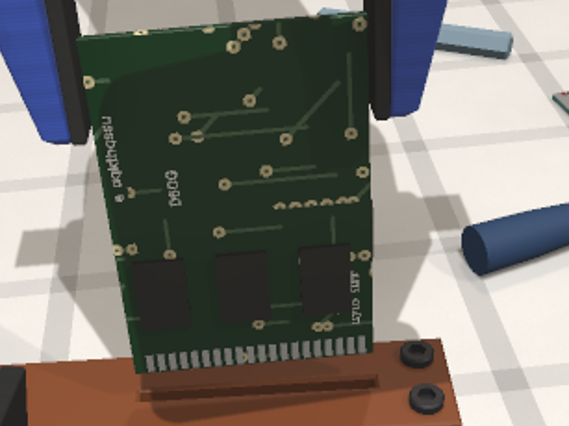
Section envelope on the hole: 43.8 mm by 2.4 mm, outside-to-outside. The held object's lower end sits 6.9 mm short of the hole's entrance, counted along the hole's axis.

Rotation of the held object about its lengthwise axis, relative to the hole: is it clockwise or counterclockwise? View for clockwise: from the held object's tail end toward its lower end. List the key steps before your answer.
Across its lower end, its midline runs from [137, 372] to [371, 351]
Matched to the hole, that would run from [137, 369] to [371, 353]
So it's rolled about 2° counterclockwise
Answer: Counterclockwise
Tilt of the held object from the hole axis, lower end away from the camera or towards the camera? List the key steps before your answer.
If it were straight, the held object would be seen about 47° from end-on
It's seen about 54° from end-on
Its tail end leans 54 - 47 = 7° away from the camera, so its lower end points towards the camera
Answer: Towards
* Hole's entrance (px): [256, 388]
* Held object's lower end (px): [254, 361]
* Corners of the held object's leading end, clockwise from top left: [137, 369], [370, 348], [372, 353], [137, 374]
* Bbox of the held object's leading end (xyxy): [137, 348, 372, 374]
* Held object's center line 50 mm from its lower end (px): [229, 98]
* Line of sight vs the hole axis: 46°
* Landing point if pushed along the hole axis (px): [256, 388]
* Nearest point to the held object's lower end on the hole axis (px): [254, 360]
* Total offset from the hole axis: 0.2 mm
